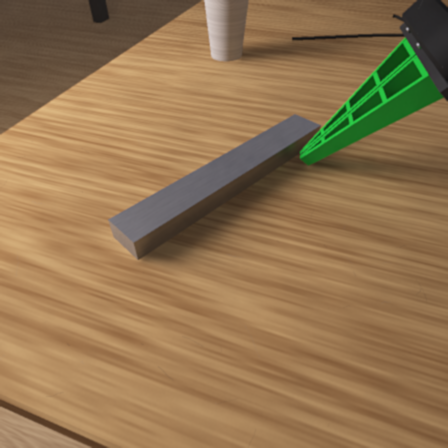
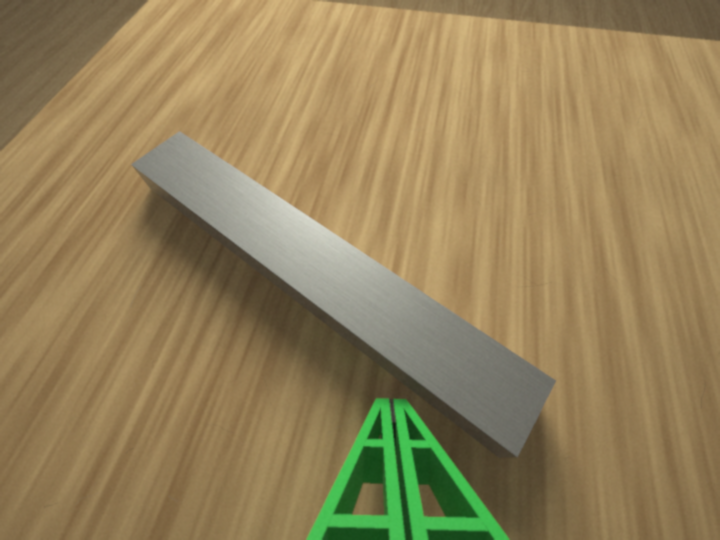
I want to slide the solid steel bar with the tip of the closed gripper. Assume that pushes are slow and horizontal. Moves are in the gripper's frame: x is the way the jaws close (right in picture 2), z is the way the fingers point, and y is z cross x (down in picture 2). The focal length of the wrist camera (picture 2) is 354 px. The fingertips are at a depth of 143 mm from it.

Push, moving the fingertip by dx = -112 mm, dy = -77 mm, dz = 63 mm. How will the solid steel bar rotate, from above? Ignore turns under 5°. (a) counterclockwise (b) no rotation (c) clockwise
b
